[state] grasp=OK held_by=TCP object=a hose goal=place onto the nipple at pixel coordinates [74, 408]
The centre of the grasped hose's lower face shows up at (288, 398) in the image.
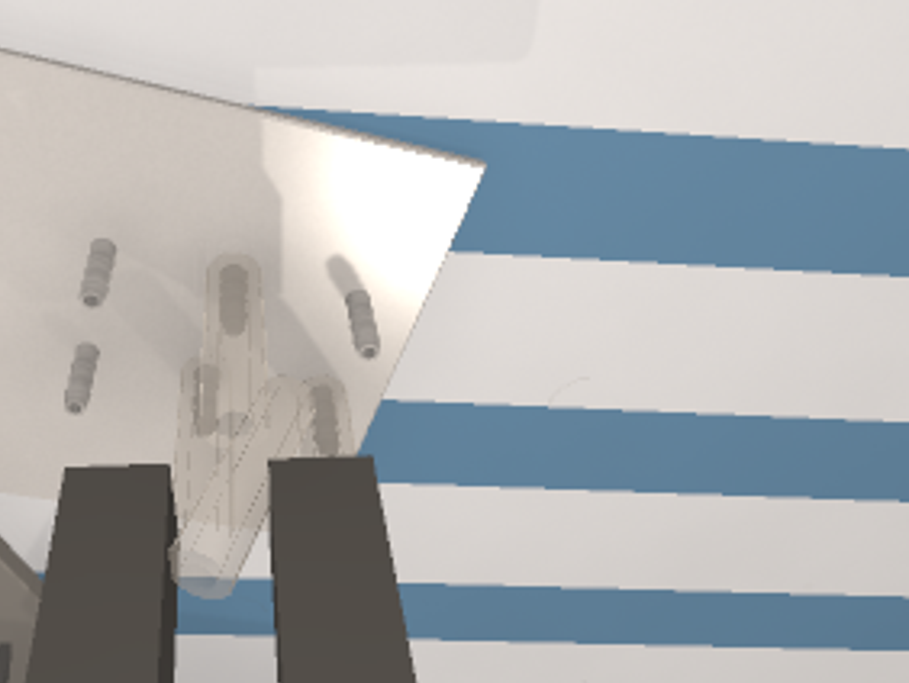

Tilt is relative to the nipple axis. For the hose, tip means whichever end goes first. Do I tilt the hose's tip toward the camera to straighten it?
No.
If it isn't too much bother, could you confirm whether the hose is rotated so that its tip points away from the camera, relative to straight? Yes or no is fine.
No
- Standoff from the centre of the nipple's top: 2 mm
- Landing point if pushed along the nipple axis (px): (288, 389)
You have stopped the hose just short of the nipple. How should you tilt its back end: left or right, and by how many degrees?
Right, 21°
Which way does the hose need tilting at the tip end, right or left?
Left
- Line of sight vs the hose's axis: 44 degrees
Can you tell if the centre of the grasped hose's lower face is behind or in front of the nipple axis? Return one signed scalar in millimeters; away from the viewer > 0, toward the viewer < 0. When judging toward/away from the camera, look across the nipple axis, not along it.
-7
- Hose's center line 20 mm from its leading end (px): (241, 490)
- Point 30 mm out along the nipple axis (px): (39, 566)
